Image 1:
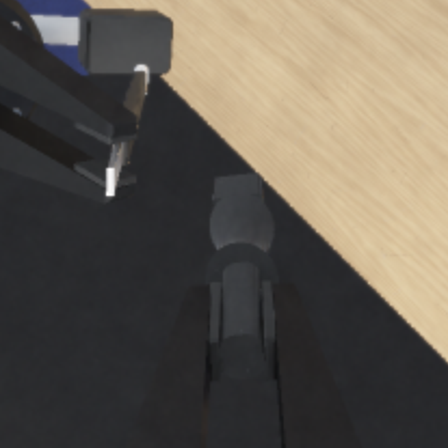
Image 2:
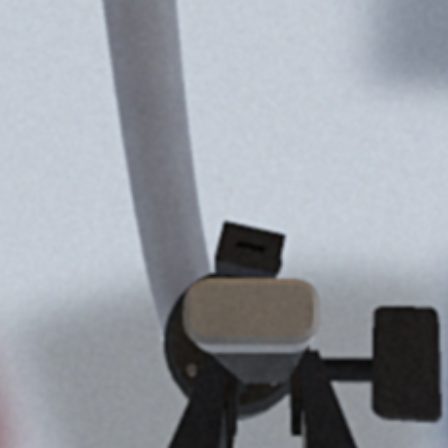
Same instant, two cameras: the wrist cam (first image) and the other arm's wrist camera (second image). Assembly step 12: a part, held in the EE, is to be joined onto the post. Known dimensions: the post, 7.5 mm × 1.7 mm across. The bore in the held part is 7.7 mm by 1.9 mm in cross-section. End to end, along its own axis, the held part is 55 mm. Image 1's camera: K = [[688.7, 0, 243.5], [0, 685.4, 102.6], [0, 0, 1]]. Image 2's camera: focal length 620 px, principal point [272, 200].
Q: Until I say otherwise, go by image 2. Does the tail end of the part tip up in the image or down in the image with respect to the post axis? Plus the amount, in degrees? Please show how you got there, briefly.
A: Leading end at [250, 246]
30 mm back along its center line: [246, 276]
If it were straight, that would be at [253, 270]
The difference has a component of 5.8 px down in the image
At about 3.21 px/mm, that's 5.8 / 3.21 = 1.8 mm
Its tail end leans asin(1.8 / 30) = 3° that way, so its leading end points up in the image
Final answer: 3° down
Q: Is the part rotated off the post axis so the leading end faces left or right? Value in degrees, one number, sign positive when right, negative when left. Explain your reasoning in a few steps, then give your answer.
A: Leading end at [250, 246]
30 mm back along its center line: [246, 276]
If it were straight, that would be at [253, 270]
The difference has a component of 7.1 px left
At about 3.26 px/mm, that's 7.1 / 3.26 = 2.2 mm
Its tail end leans asin(2.2 / 30) = 4° that way, so its leading end points right
Final answer: 4
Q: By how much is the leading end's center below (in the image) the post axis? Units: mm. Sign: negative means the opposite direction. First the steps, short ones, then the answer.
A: Leading end at [250, 246], post at [265, 376]
Gap along the axis ≈ 1.0 mm
Pushed straight on, it lands at [250, 245]
Its miss has a component of 130.7 px up in the image
Scale that way ≈ 3.99 px/mm
Offset = 130.7 / 3.99 = 32.8 mm
Final answer: -32.8
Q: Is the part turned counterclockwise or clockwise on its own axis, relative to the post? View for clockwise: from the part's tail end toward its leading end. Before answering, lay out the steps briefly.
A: Across its leading end, its midline runs from [218, 239] to [282, 253]
Matched to the post, that would run from [217, 245] to [283, 247]
So it's rolled about 12° counterclockwise
Final answer: counterclockwise
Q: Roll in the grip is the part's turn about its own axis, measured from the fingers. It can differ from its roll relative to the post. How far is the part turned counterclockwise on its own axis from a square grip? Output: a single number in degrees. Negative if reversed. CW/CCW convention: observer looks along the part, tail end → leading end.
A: 6
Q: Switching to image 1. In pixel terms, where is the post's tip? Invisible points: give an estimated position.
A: [110, 182]
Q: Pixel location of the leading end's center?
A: [241, 205]
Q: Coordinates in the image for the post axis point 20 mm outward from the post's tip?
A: [99, 217]
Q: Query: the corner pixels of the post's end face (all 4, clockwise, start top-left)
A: [107, 168], [114, 168], [113, 196], [106, 196]
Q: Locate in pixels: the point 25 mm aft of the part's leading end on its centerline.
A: [242, 260]
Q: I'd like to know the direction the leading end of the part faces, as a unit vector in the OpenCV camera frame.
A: [-0.01, -0.34, 0.94]
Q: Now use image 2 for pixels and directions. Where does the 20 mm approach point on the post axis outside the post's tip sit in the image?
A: [266, 380]
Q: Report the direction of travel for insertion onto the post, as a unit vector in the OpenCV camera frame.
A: [0.00, -0.32, -0.95]
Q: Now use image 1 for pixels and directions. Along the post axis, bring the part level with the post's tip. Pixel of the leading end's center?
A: [241, 203]
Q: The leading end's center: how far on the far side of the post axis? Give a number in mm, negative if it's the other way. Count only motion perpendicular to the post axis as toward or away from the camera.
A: 4.2
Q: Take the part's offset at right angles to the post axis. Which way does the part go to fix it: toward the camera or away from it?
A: Toward the camera, 4.2 mm.
